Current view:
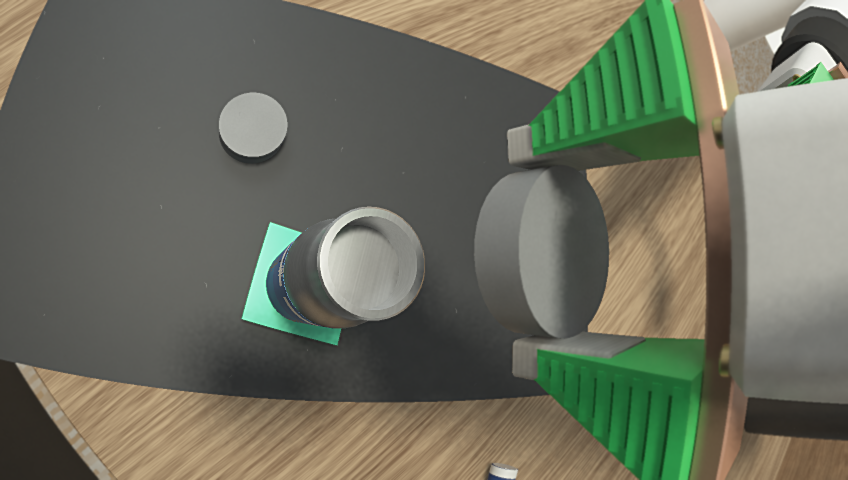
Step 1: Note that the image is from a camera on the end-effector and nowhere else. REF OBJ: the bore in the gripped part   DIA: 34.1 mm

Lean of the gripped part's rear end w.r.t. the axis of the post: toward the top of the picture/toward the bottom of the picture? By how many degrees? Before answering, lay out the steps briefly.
Leading end at x=528, y=252
10 mm back along its center line: x=563, y=251
If it were straight, that would be at x=556, y=246
The difference has a component of 6.6 px toward the bottom of the picture
At about 4.46 px/mm, that's 6.6 / 4.46 = 1.5 mm
Its rear end leans asin(1.5 / 10) = 9° that way, so its leading end points toward the top of the picture
=> 9° down
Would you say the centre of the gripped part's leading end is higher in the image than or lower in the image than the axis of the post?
lower
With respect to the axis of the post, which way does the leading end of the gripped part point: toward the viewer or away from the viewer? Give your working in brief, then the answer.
If it were straight, the gripped part would be seen about 40° from end-on
It's seen about 53° from end-on
Its rear end leans 53 - 40 = 13° away from the viewer, so its leading end points toward the viewer
=> toward
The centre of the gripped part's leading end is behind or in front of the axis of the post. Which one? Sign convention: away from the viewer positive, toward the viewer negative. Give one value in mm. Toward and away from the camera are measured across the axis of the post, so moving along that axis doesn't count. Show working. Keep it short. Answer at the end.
Leading end at x=528, y=252, post at x=374, y=262
Gap along the axis ≈ 36.9 mm
Pushed straight on, it lands at x=453, y=267
Its miss has a component of 76.3 px away from the viewer
Scale that way ≈ 3.04 px/mm
Offset = 76.3 / 3.04 = 25.1 mm
=> 25.1
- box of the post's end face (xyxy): [320, 208, 423, 317]
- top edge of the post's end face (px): x=362, y=209
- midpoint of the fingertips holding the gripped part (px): x=536, y=252
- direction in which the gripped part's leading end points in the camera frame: [-0.64, 0.04, 0.77]
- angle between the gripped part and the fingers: 0°
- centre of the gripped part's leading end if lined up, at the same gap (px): x=432, y=244
